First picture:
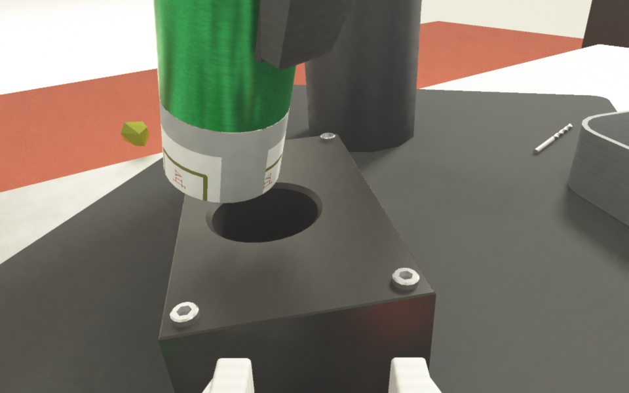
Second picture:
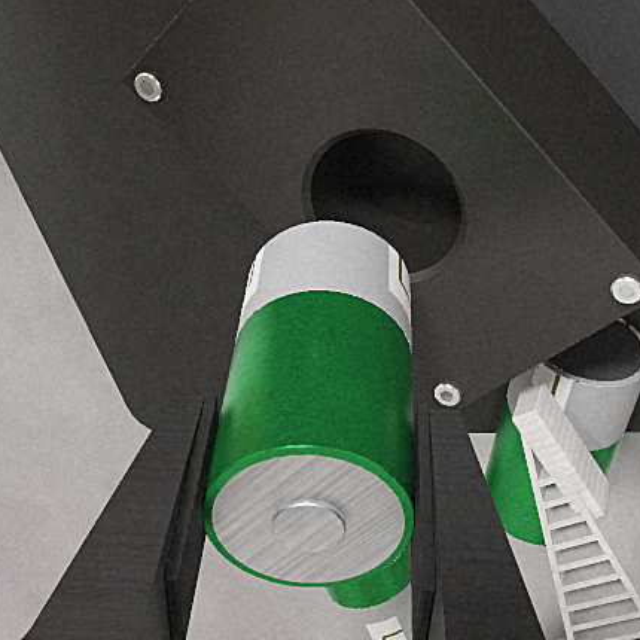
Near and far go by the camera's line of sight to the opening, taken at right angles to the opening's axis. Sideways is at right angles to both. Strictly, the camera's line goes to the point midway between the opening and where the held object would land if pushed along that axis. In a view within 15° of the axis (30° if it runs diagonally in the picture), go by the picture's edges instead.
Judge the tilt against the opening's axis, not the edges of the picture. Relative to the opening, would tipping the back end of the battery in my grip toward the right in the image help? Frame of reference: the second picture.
No
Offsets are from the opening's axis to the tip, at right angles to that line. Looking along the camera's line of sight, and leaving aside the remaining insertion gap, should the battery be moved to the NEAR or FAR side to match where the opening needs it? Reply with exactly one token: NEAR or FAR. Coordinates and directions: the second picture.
NEAR
